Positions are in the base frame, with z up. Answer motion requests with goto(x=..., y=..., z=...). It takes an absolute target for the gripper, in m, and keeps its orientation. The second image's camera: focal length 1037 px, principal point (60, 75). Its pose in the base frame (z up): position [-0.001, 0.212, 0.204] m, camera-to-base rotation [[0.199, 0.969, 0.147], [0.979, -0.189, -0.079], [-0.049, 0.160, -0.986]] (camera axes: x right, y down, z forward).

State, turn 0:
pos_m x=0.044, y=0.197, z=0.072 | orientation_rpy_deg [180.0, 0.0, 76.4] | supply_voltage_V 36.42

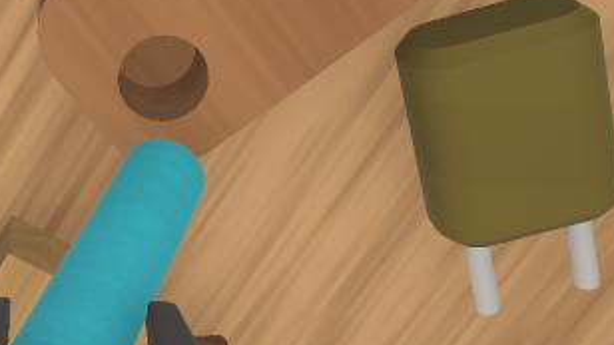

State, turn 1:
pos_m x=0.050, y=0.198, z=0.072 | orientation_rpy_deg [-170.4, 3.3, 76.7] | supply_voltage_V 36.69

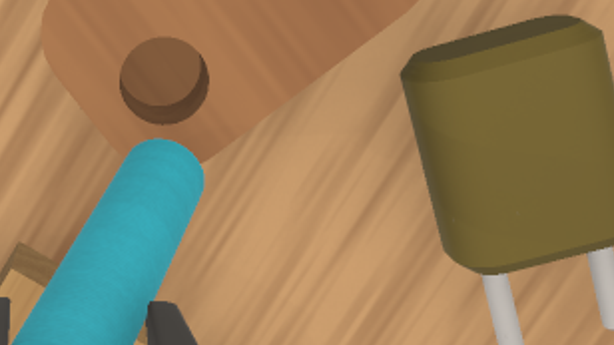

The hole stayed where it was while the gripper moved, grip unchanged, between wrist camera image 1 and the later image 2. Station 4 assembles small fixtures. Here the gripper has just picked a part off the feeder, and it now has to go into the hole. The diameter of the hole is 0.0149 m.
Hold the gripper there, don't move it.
goto(x=0.050, y=0.198, z=0.072)
